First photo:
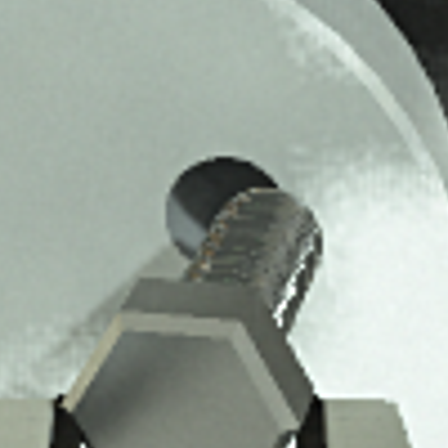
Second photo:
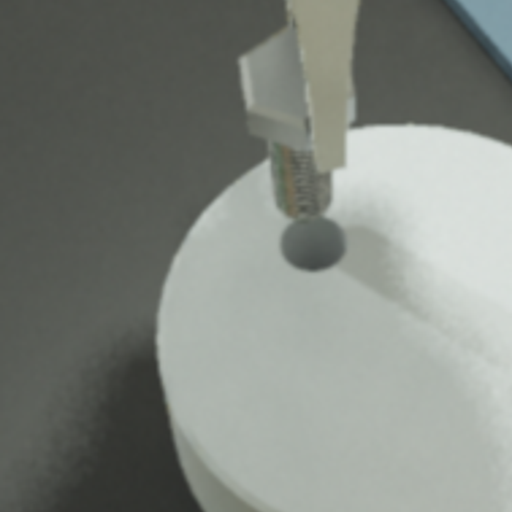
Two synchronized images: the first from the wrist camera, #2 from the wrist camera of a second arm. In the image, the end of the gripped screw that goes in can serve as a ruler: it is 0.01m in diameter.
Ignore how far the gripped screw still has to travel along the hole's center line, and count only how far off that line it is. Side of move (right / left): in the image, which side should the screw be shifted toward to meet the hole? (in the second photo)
Right

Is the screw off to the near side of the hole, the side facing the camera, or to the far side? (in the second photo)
far

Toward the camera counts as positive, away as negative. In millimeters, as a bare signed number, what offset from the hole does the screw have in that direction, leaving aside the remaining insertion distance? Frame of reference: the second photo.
-4.4

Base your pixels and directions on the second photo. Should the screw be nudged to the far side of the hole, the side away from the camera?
No

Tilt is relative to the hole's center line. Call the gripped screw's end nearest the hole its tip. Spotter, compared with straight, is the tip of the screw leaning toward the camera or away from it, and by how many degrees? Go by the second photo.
Away from the camera, 6.8°

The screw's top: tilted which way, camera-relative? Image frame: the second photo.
Toward the camera.

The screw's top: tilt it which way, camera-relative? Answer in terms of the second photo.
Away from the camera.
